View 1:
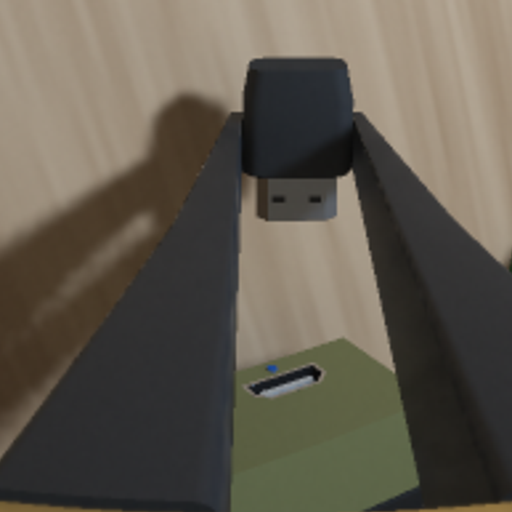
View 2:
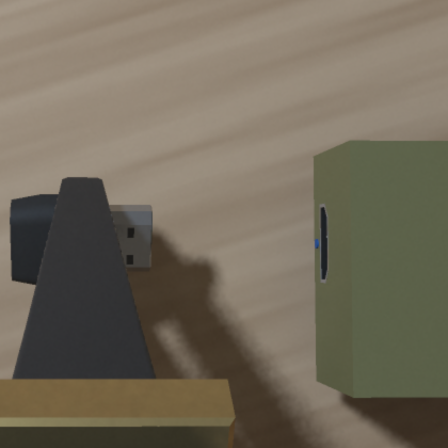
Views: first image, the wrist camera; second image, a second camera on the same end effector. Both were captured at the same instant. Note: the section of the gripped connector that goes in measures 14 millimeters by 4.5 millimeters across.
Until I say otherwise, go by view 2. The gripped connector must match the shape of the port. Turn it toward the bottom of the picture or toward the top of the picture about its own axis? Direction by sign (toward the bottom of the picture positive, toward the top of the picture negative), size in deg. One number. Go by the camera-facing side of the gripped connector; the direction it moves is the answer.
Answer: -31
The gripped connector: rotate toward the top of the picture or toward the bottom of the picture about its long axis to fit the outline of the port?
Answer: Up
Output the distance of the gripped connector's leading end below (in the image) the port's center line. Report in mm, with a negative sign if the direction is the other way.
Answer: -0.5
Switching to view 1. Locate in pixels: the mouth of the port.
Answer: (287, 382)
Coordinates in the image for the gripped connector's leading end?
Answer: (296, 216)
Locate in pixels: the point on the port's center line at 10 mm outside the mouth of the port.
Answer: (288, 338)
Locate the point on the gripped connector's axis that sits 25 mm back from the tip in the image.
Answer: (297, 80)
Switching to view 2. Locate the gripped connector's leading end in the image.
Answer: (151, 240)
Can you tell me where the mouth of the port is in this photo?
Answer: (324, 243)
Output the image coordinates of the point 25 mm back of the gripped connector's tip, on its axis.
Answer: (26, 240)
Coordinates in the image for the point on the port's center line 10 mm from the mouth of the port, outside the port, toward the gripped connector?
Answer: (275, 243)
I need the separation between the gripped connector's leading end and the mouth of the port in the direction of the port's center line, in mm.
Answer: 35.4 mm
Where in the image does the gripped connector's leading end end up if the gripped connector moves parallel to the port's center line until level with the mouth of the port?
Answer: (325, 240)
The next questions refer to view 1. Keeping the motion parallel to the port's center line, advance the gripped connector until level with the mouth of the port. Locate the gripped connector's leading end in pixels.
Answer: (292, 383)
